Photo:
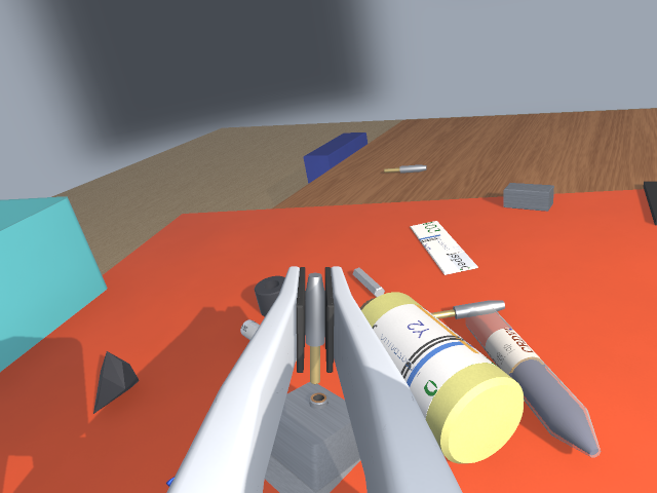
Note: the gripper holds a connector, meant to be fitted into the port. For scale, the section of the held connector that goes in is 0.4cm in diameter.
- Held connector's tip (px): (315, 382)
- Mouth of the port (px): (318, 397)
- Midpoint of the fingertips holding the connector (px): (315, 295)
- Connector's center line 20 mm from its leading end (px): (315, 337)
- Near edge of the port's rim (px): (318, 401)
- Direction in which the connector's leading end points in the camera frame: [-0.01, 0.96, 0.29]
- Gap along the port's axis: 9.9 mm
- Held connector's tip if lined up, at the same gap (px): (318, 376)
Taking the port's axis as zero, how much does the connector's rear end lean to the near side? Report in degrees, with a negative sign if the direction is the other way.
-1
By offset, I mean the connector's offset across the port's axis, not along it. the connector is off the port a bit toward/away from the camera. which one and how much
toward, 3.9 mm
